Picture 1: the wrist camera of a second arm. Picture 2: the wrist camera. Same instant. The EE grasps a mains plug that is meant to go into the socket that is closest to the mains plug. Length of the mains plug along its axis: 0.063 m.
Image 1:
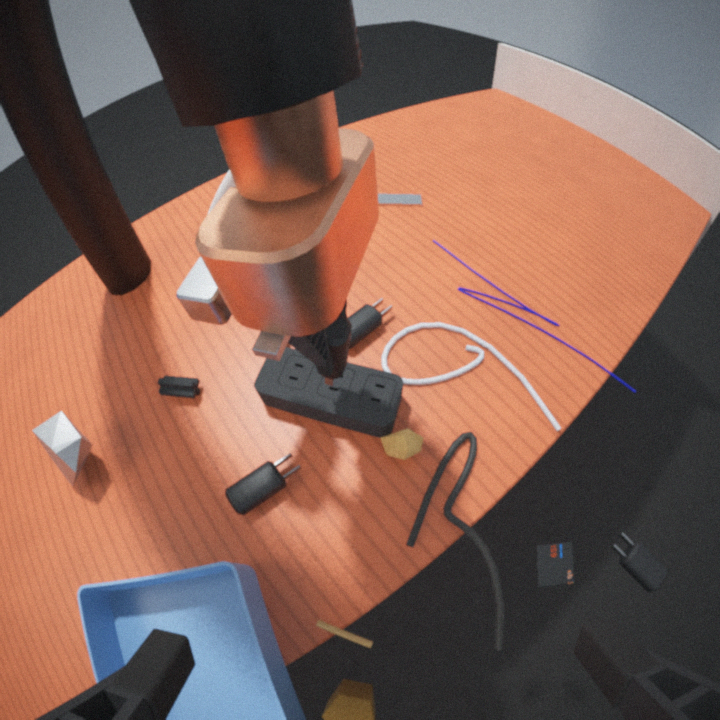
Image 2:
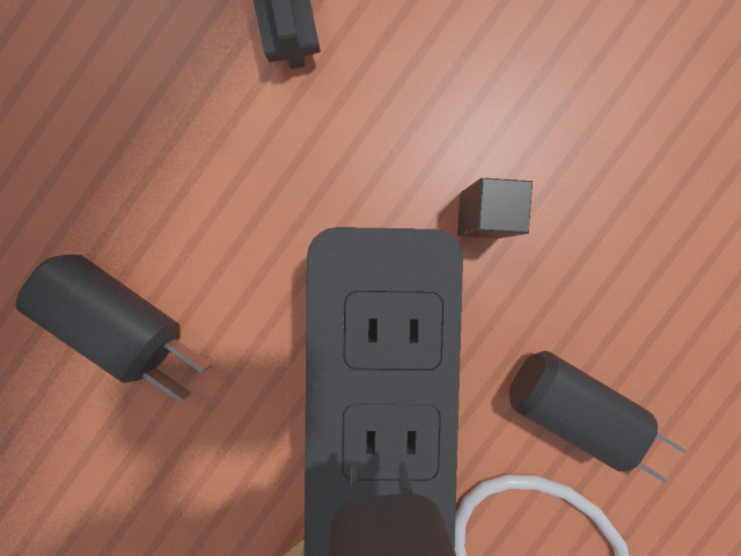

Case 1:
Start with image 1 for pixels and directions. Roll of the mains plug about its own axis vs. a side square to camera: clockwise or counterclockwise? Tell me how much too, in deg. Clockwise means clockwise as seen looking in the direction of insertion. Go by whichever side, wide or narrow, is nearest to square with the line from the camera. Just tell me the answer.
15 degrees clockwise
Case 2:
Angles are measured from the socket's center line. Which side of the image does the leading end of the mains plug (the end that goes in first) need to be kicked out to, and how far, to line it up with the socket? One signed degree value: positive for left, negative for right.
-8°
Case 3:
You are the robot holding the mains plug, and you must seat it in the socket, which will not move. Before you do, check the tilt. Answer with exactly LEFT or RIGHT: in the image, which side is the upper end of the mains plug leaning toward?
RIGHT
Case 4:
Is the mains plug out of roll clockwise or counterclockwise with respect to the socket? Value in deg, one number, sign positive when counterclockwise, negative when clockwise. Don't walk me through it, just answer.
+1
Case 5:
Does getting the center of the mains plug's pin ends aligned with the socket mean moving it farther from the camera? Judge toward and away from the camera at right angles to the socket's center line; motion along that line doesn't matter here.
yes
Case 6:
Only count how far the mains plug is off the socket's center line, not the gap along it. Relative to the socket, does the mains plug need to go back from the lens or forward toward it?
Back from the lens, 4.2 mm.
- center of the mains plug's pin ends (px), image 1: (331, 377)
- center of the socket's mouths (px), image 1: (336, 382)
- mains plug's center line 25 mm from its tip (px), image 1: (332, 359)
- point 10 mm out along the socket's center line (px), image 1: (334, 376)
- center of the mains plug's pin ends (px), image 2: (377, 472)
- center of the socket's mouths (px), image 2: (391, 442)
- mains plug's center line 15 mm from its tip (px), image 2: (384, 519)
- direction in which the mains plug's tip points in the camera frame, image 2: [-0.09, -0.16, 0.98]
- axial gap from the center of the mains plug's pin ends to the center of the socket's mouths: 16.0 mm
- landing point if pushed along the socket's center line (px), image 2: (375, 441)
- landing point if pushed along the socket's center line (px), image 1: (333, 387)
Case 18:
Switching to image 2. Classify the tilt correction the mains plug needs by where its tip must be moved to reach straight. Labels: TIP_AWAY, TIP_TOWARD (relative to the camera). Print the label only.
TIP_AWAY
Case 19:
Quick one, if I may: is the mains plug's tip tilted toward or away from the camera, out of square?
Toward
